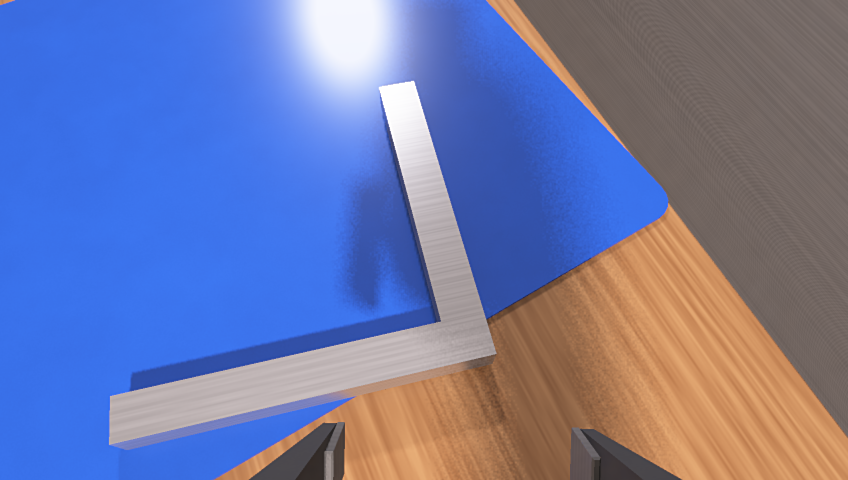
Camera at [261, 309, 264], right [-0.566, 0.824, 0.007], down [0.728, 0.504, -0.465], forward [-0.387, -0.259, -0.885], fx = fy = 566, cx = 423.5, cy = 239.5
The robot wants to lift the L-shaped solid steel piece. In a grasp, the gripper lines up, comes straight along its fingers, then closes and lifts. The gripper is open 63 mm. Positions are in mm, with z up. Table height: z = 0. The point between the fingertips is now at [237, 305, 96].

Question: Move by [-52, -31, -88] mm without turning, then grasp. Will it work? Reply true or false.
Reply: false
